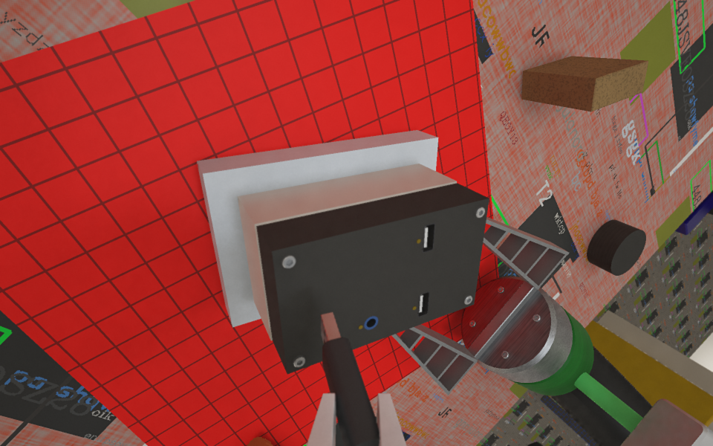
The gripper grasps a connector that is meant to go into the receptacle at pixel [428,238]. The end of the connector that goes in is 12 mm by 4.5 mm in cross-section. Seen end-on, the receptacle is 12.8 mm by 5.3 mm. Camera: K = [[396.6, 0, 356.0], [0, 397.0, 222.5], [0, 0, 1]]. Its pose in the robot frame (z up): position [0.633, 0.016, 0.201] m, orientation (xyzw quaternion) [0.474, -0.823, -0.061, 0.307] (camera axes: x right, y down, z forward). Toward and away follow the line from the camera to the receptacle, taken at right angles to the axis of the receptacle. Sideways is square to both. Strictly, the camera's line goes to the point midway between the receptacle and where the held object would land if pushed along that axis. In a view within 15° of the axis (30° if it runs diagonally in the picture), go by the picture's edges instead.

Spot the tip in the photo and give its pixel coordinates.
(326, 323)
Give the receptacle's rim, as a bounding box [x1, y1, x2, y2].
[422, 223, 434, 252]
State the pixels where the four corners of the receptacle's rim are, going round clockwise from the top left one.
(424, 226), (434, 223), (432, 249), (422, 252)
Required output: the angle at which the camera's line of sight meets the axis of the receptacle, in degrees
46 deg
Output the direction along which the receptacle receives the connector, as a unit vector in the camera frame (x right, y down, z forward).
[-0.45, -0.39, 0.80]
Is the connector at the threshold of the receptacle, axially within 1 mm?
No
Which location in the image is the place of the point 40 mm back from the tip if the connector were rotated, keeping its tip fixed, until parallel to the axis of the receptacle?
(381, 407)
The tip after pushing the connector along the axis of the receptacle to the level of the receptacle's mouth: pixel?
(311, 299)
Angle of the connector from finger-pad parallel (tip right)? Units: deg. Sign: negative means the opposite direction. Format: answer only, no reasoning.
-17
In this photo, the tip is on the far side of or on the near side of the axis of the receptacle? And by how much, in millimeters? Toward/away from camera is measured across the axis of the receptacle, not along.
Near side, 22.6 mm
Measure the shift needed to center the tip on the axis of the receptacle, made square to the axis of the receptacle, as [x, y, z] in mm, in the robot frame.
[-9.3, -56.2, 0.0]
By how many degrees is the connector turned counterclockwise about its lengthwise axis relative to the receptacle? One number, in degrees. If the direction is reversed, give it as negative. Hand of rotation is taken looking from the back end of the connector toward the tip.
2
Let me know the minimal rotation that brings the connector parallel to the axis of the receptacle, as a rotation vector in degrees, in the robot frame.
[13, 9, 0]
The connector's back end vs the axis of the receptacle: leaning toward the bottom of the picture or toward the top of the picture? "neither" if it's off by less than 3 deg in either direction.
Down
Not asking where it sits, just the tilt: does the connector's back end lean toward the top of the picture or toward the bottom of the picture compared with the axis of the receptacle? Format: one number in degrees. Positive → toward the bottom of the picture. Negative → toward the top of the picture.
15
